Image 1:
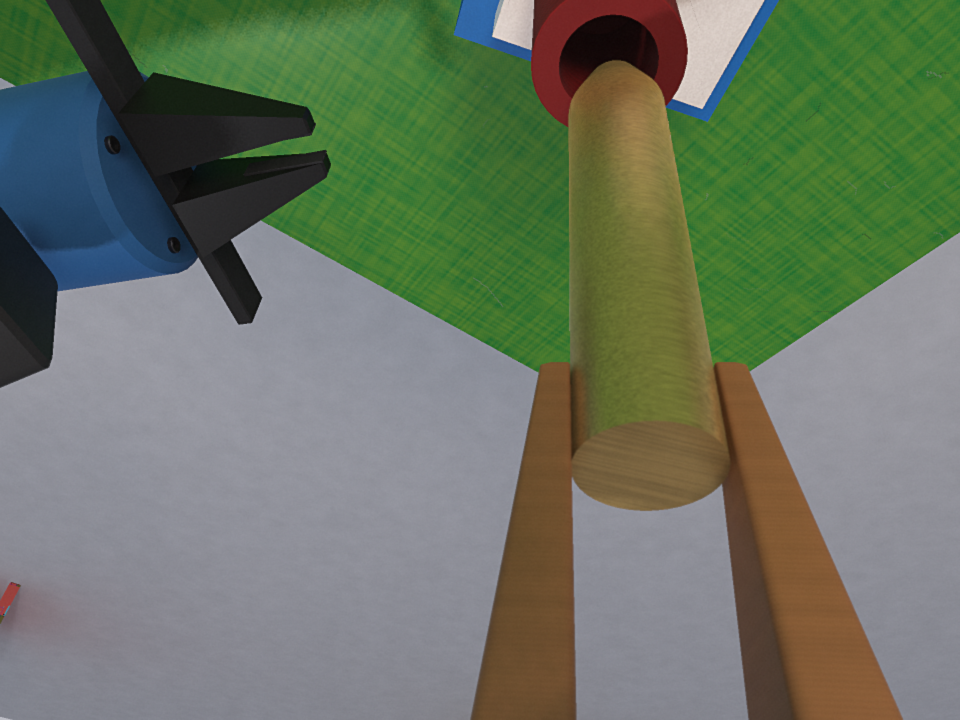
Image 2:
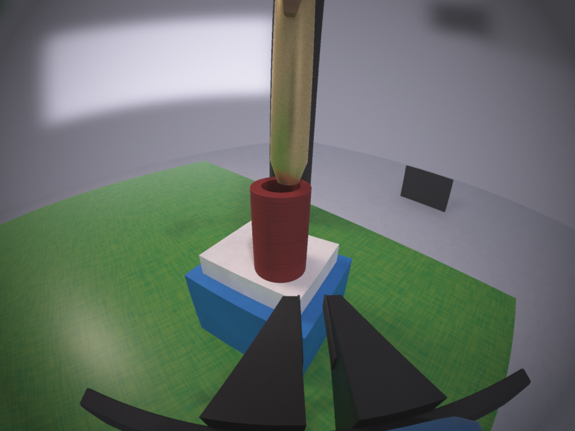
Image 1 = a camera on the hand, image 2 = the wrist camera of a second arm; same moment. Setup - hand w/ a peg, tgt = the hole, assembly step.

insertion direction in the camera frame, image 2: [-0.02, 0.89, 0.45]
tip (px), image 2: [288, 181]
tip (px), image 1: [613, 86]
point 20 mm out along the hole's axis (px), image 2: [281, 153]
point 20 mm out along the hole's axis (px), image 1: [612, 104]
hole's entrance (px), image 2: [280, 185]
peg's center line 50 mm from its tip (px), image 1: [624, 205]
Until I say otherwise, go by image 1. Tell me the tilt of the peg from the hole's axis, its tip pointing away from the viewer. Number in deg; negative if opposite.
-1
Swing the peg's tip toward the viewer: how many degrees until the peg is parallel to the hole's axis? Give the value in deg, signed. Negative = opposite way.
-1
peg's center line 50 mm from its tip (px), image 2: [291, 99]
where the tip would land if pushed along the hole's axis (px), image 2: [288, 185]
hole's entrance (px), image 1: [608, 65]
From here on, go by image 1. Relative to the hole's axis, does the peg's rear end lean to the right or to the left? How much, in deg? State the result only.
left, 1 degree
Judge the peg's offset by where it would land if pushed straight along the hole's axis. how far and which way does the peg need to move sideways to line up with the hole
0.8 mm left
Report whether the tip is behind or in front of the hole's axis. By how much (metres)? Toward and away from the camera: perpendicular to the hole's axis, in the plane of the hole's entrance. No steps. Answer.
behind, 0.0045 m
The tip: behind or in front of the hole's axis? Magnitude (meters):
behind, 0.0045 m
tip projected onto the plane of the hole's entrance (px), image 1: [613, 82]
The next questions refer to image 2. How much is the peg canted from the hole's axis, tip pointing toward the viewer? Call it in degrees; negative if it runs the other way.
-1
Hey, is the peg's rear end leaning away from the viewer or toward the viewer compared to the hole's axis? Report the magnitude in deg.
toward, 1 degree
